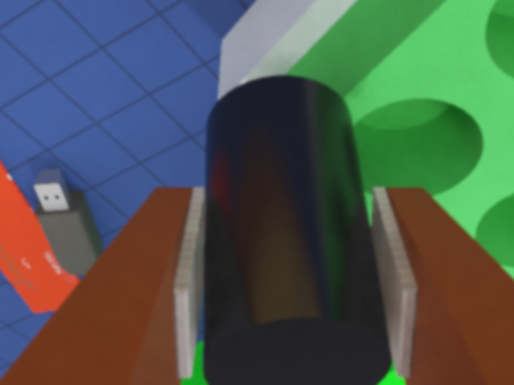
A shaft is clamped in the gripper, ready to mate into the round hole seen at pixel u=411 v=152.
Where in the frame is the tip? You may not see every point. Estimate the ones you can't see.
(279, 130)
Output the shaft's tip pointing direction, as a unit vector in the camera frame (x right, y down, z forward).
[-0.04, -0.72, 0.69]
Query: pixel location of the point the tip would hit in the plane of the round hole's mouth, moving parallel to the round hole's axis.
(279, 124)
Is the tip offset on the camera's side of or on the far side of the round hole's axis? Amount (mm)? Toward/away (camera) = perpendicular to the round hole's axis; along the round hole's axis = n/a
camera's side, 12 mm
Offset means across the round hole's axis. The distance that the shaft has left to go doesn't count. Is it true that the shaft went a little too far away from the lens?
No
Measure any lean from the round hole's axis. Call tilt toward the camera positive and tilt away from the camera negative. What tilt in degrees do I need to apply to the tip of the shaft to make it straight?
-3°
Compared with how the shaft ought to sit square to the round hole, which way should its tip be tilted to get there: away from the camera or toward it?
Away from the camera
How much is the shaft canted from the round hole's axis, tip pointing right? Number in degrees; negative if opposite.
-2
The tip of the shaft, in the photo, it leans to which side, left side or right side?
left
